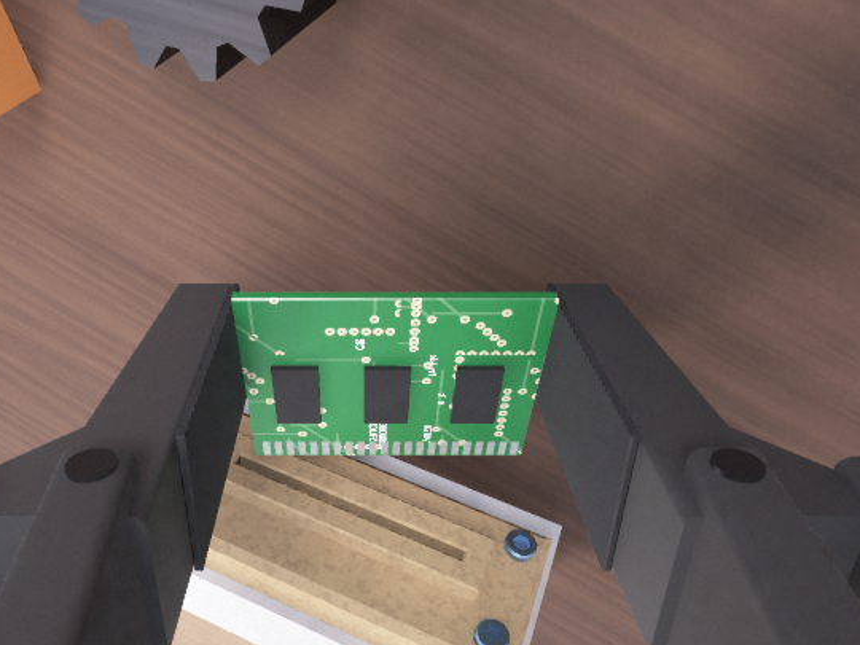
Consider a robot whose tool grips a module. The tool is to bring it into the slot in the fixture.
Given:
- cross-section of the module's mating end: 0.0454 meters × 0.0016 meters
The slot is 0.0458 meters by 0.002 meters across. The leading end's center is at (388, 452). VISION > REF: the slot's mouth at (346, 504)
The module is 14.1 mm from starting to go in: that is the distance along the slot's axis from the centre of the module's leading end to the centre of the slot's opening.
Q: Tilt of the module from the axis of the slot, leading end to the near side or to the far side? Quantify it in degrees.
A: near side, 1°
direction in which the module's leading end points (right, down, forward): [0.00, 0.71, 0.71]
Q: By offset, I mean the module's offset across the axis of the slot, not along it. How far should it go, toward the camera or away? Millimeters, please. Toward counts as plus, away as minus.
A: +2.9 mm
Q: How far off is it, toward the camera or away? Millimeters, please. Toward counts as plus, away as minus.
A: -2.9 mm
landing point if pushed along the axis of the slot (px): (379, 496)
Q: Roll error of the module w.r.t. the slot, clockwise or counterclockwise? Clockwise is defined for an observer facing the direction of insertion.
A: counterclockwise
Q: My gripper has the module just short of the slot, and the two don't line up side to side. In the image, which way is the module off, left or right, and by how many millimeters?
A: Right, 5.8 mm
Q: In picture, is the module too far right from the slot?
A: Yes
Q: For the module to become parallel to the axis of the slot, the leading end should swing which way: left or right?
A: left
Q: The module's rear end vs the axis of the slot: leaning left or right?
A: left
